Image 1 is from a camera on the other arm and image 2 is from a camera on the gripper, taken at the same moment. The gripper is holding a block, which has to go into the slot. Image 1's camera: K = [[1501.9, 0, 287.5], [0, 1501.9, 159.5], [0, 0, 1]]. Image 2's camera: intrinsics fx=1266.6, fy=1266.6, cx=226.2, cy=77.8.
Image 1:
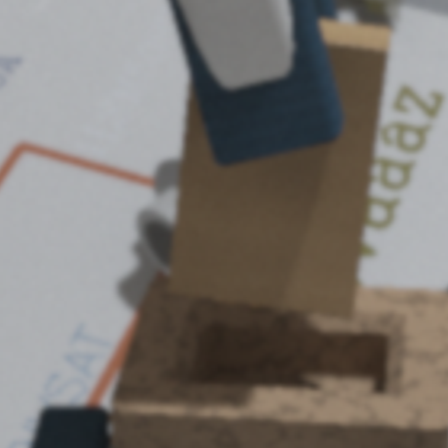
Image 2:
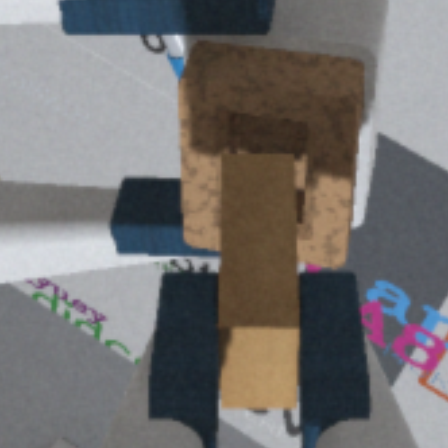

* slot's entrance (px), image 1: [290, 346]
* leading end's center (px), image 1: [264, 288]
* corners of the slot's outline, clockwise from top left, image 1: [202, 311], [390, 321], [385, 383], [185, 373]
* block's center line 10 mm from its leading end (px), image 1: [276, 190]
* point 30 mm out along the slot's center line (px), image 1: [288, 65]
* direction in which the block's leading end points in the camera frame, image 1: [-0.11, 0.95, 0.29]
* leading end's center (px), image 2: [258, 197]
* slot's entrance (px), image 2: [264, 177]
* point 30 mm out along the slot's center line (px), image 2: [217, 351]
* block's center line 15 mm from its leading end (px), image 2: [258, 292]
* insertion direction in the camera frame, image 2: [0.21, -0.62, 0.75]
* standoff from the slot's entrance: 6.3 mm
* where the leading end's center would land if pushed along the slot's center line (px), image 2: [267, 164]
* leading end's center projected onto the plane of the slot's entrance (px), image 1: [265, 343]
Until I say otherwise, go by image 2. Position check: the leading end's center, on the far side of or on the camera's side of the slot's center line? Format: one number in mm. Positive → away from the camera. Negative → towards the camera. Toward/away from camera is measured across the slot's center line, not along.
-2.5
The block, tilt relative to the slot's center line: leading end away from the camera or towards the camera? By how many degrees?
4 degrees towards
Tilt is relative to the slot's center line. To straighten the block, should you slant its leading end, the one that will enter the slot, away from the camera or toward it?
away
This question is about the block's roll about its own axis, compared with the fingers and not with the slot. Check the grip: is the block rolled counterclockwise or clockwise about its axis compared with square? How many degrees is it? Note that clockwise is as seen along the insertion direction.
0 degrees
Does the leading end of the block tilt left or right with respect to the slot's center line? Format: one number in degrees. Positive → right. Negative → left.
-12
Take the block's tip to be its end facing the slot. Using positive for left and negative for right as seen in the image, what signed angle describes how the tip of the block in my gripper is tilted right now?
12°
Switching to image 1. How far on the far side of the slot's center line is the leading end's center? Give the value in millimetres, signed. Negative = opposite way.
+0.6
